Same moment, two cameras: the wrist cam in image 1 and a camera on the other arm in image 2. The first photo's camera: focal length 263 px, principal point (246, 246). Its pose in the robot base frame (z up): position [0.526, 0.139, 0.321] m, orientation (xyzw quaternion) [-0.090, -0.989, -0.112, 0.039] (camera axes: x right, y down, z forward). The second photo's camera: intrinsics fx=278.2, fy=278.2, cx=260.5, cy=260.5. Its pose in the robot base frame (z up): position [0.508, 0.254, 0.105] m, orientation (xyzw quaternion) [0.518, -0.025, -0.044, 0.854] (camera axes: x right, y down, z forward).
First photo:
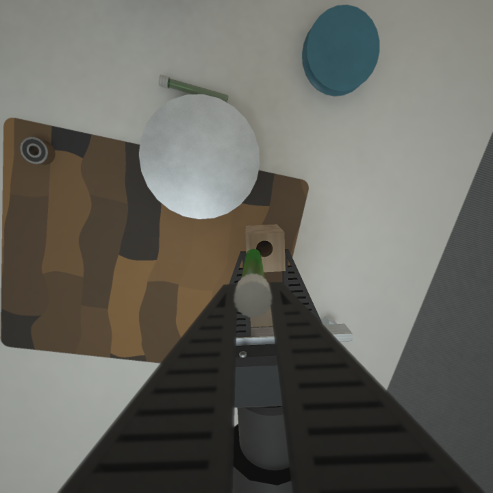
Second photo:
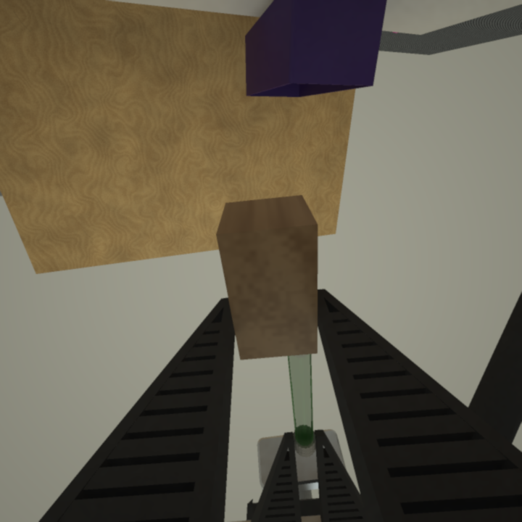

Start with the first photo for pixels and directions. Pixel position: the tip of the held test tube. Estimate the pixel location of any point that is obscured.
(253, 256)
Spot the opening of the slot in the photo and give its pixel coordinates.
(264, 248)
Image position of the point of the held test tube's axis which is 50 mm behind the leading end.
(253, 279)
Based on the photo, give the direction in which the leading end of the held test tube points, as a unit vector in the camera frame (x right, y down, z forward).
[0.03, -0.13, 0.99]
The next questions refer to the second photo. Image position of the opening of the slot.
(277, 323)
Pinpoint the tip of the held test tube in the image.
(298, 348)
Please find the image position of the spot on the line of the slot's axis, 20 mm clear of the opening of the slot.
(280, 363)
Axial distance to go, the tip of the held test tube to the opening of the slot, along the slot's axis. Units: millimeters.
11.1 mm
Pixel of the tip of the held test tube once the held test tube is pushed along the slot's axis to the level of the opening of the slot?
(297, 325)
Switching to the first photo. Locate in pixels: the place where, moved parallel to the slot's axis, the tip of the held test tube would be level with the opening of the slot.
(253, 251)
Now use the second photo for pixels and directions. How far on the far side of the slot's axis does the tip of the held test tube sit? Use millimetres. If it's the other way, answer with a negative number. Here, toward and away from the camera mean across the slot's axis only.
-1.2
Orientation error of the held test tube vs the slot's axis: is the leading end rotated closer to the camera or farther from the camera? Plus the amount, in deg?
closer, 3.7 degrees
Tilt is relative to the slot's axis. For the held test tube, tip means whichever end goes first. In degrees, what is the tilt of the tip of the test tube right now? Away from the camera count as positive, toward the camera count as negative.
-3.7°
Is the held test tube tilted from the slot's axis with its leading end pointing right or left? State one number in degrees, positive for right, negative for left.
-0.8
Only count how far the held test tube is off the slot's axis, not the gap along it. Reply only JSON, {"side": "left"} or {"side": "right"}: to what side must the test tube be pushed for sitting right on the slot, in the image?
{"side": "left"}
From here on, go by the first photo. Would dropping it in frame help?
No
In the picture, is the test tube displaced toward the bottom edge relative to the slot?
Yes
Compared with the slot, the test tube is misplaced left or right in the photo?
Left
